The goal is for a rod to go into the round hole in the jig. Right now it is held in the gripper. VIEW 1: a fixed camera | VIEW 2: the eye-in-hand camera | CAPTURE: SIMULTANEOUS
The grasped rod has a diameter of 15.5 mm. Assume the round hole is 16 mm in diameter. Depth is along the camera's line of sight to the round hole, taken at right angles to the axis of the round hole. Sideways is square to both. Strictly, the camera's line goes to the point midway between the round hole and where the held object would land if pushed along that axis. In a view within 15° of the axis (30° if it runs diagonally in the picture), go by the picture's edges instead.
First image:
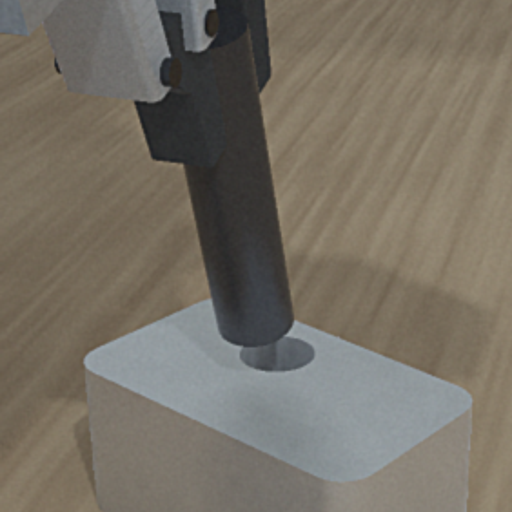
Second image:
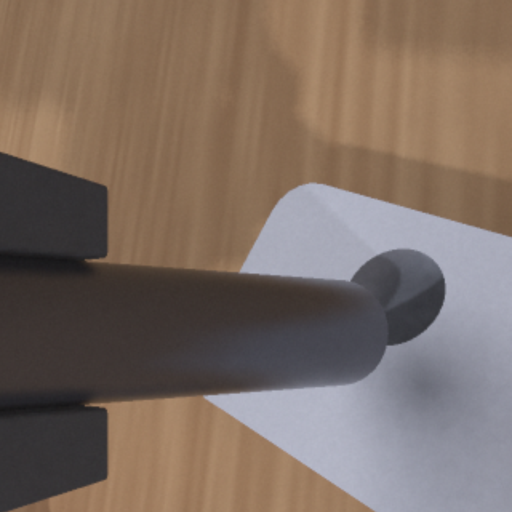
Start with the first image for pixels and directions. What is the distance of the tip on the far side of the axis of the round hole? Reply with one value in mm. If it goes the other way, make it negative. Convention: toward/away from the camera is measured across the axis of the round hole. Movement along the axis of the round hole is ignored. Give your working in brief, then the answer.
The first image: tip at (256, 321), round hole at (277, 353)
The second image: tip at (336, 332), round hole at (392, 296)
Let g be the gap along the axis, d the offset away from the first image's camera, and s the offset to the right in the first image
s ≈ -4.2 mm
In the first image it looks 6.7 mm out along the axis: 0.88 g + 0.48 d = 6.7
In the second image it looks 8.4 mm across the axis (down is positive): -0.6 d - 0.8 s = 8.4
Solving: g = 12.2 mm, d = -8.4 mm
Answer: -8.4

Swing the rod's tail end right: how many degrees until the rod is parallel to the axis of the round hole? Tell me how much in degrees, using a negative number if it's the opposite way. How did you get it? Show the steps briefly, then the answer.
Tip at (256, 321)
30 mm back along its center line: (234, 205)
If it were straight, that would be at (252, 184)
The difference has a component of 17.7 px left
At about 5.38 px/mm, that's 17.7 / 5.38 = 3.3 mm
Its tail end leans asin(3.3 / 30) = 6° that way, so its tip points right
Answer: 6

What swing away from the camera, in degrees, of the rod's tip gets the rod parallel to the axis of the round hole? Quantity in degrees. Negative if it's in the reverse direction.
-14
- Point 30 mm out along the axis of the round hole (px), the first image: (275, 225)
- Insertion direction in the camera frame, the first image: [-0.09, 0.89, 0.45]
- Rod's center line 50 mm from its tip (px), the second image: (78, 332)
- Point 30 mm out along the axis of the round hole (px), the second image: (284, 230)
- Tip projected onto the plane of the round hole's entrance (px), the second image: (377, 354)
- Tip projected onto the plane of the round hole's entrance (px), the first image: (257, 373)
